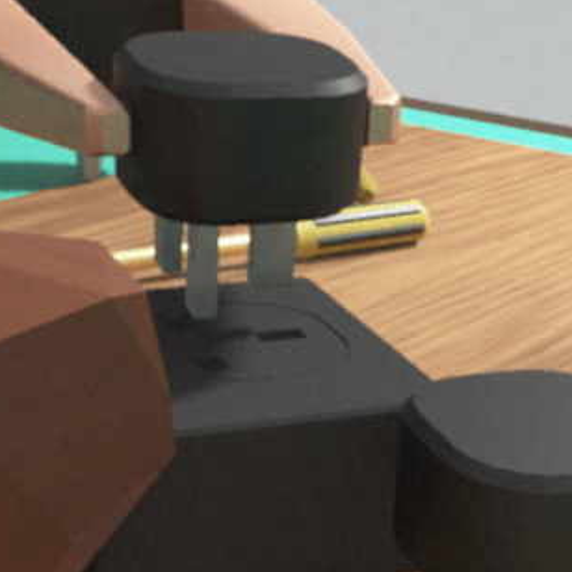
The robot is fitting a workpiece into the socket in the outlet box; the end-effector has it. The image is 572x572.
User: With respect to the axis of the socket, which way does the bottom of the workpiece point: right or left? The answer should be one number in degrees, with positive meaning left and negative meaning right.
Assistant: 2

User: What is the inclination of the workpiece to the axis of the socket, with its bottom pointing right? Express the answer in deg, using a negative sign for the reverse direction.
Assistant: -2

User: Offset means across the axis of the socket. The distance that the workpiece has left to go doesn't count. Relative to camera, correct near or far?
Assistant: Near

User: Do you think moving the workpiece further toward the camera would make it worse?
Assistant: No

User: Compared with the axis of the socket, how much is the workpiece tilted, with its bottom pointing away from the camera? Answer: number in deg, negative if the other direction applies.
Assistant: 5

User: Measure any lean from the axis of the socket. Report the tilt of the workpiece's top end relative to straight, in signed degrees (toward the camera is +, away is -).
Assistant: +5°

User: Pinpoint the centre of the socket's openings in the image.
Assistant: x=242, y=338

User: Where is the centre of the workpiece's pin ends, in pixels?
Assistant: x=232, y=285

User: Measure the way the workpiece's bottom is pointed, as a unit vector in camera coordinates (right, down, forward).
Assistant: [-0.09, 0.86, 0.51]

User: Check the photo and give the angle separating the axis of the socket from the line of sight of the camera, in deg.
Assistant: 70°

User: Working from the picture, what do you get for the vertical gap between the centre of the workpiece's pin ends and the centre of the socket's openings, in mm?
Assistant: 8.3 mm

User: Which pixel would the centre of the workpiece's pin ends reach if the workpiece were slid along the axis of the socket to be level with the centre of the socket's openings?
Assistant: x=232, y=327

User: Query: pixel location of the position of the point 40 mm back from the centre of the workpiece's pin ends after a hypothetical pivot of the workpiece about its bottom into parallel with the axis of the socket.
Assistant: x=233, y=68

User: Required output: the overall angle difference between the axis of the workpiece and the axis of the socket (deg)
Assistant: 6°
